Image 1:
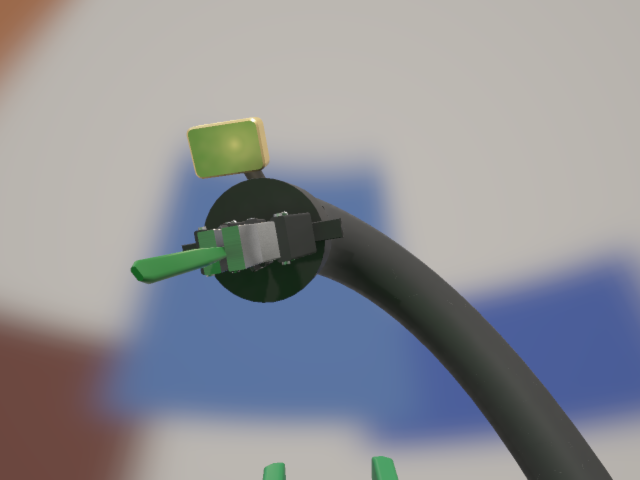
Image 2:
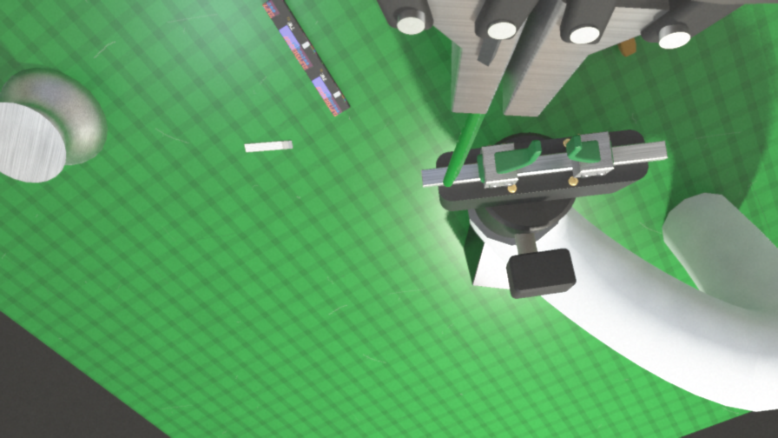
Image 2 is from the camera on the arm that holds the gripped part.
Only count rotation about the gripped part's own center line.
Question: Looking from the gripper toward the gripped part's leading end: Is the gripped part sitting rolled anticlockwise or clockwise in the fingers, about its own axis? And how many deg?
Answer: 30° clockwise
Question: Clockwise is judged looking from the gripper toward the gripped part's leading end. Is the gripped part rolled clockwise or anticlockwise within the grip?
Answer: Clockwise
